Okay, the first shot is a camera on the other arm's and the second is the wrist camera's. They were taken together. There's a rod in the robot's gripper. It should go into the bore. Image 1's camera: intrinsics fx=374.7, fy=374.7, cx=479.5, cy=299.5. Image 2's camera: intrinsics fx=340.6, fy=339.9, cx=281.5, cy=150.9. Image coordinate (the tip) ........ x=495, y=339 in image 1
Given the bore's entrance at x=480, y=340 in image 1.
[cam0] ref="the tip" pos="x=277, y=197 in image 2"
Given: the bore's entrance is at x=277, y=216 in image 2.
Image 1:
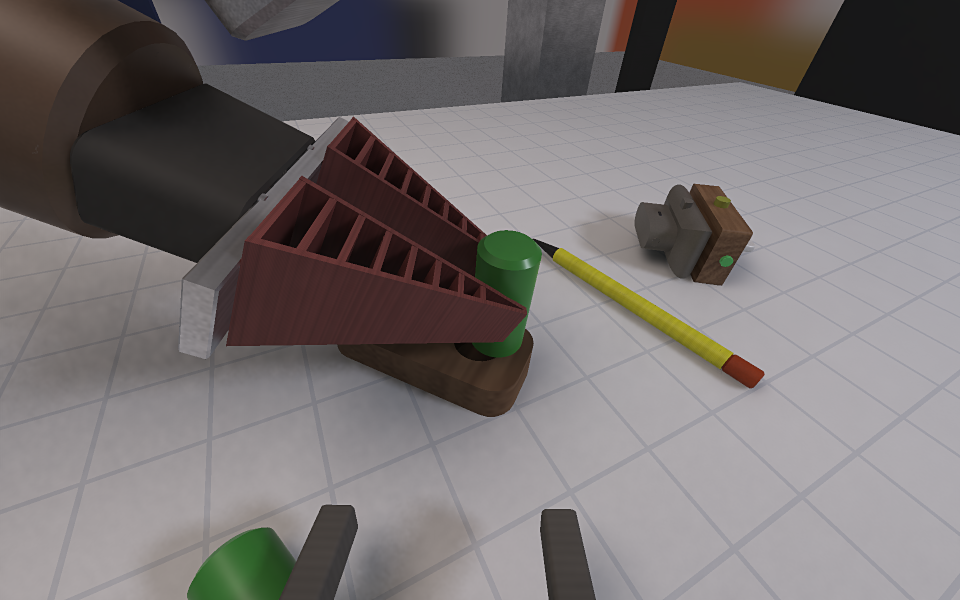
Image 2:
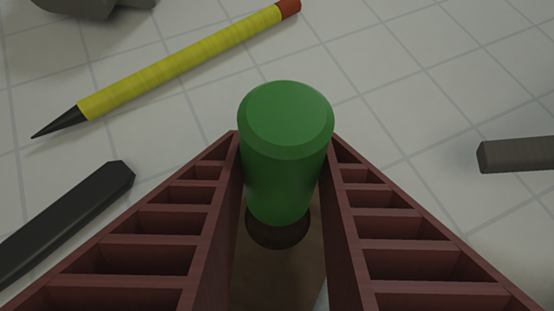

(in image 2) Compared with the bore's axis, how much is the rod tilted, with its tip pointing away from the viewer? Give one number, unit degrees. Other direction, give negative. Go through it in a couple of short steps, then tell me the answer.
If it were straight, the rod would be seen about 21° from end-on
It's seen about 22° from end-on
Its top leans 22 - 21 = 1° away from the viewer, so its tip points toward the viewer
=> -1

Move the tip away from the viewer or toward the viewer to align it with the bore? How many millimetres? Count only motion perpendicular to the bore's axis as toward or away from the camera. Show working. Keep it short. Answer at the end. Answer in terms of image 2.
Image 2: tip at x=277, y=197, bore at x=277, y=216
Image 1: tip at x=495, y=339, bore at x=480, y=340
Let g be the gap along the axis, d the offset away from image 2's camera, and s the offset to the right in image 2
s ≈ 0.1 mm
In image 2 it looks 6.2 mm out along the axis: 0.3 g + 0.95 d = 6.2
In image 1 it looks 0.7 mm out along the axis: 0.68 g + 0.05 d - 0.73 s = 0.7
Solving: g = 0.7 mm, d = 6.3 mm
=> 6.3 mm toward

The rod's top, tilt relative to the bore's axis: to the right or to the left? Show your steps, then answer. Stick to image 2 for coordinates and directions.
Tip at x=277, y=197
30 mm back along its center line: x=282, y=150
If it were straight, that would be at x=277, y=153
The difference has a component of 4.7 px to the right
At about 4.06 px/mm, that's 4.7 / 4.06 = 1.2 mm
Its top leans asin(1.2 / 30) = 2° that way, so its tip points to the left
=> right
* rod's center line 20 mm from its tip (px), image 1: x=501, y=304
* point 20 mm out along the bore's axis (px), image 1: x=482, y=303
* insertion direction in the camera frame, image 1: [-0.04, 0.75, 0.66]
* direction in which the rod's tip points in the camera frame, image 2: [-0.05, 0.50, 0.86]
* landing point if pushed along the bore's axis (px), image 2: x=277, y=197
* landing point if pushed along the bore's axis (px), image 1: x=495, y=341
